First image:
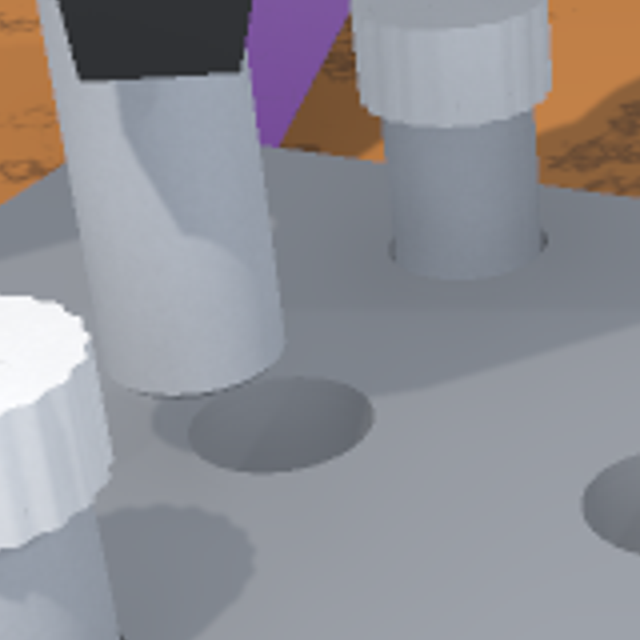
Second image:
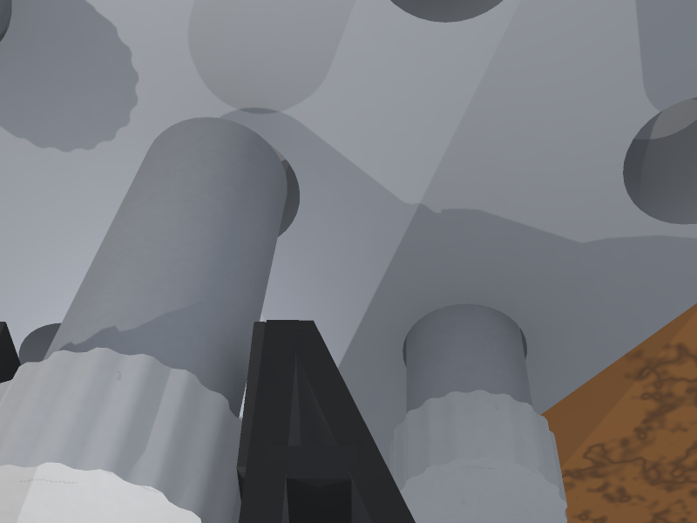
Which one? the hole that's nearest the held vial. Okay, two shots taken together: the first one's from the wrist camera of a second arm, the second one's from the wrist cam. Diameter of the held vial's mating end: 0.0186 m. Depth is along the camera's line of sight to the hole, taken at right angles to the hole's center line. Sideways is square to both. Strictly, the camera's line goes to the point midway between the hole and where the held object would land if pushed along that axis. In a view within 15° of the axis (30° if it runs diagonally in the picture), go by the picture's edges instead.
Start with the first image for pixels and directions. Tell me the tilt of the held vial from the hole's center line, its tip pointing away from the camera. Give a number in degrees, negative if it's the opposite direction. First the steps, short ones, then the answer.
Tip at (196, 358)
20 mm back along its center line: (168, 182)
If it were straight, that would be at (168, 182)
The difference has a component of 0.0 px nearer to the camera
At about 4.01 px/mm, that's 0.0 / 4.01 = 0.0 mm
Its tail end leans asin(0.0 / 20) = 0° that way
Answer: 0

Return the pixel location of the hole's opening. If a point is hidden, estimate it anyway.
(281, 423)

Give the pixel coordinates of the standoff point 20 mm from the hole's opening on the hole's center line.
(258, 256)

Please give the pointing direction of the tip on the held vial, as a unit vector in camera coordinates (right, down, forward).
[0.03, 0.87, 0.49]

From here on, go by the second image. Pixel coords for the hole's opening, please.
(230, 192)

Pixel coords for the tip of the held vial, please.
(216, 178)

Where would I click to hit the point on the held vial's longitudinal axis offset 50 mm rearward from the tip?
(110, 483)

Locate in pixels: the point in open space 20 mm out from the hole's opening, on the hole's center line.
(204, 275)

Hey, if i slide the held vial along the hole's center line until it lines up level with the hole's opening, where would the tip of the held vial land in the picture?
(228, 144)

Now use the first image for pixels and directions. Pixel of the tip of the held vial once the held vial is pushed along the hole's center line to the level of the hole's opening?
(208, 434)
